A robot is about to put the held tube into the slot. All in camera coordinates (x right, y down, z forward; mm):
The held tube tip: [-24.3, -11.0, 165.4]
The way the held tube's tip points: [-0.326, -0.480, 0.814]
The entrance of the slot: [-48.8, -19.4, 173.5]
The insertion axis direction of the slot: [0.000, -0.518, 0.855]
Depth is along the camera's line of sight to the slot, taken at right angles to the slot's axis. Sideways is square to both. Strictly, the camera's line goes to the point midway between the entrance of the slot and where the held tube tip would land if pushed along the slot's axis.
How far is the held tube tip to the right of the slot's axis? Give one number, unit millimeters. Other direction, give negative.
23.3
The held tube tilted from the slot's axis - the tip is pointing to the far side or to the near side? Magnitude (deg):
far side, 9.2 degrees
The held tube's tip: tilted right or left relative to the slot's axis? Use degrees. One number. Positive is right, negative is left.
-16.7
